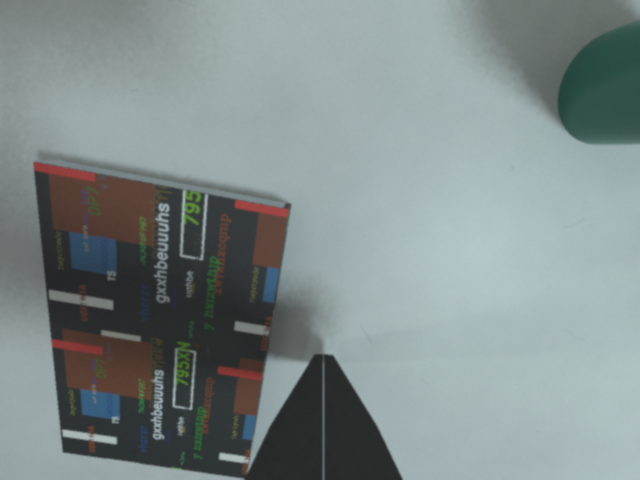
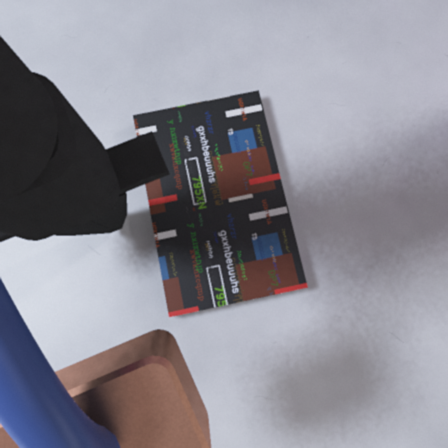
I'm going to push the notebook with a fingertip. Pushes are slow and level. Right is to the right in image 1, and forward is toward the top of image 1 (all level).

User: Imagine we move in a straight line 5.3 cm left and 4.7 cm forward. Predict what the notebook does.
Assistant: It slides, and turns counterclockwise by about 30° (seen from above).
